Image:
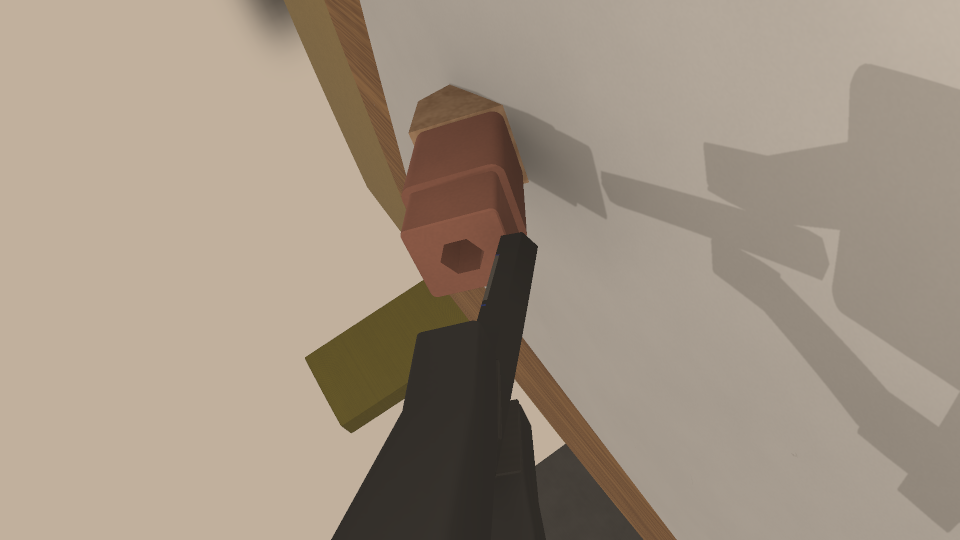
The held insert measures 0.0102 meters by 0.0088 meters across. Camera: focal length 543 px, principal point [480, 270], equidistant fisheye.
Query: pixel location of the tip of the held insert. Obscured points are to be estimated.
[516, 249]
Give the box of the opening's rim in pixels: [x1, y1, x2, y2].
[440, 239, 483, 273]
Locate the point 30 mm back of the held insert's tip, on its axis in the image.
[496, 337]
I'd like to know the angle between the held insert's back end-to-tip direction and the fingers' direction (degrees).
12°
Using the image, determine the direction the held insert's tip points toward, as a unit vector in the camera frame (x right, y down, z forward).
[0.18, -0.58, 0.80]
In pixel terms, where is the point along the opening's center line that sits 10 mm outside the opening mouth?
[459, 285]
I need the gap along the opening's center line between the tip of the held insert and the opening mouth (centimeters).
0.32 cm
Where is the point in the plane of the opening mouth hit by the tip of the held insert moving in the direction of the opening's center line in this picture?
[516, 241]
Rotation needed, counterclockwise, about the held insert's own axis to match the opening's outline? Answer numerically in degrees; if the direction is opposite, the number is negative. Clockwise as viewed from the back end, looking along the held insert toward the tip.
0
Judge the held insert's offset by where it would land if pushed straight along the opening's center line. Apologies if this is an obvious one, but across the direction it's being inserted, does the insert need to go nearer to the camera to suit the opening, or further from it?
further
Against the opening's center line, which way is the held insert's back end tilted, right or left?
left
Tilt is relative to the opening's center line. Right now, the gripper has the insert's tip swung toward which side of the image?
Right
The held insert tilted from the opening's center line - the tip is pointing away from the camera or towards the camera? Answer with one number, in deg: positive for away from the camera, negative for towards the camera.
5
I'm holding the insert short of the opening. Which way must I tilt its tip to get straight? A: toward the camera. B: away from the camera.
A
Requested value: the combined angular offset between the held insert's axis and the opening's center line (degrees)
10°
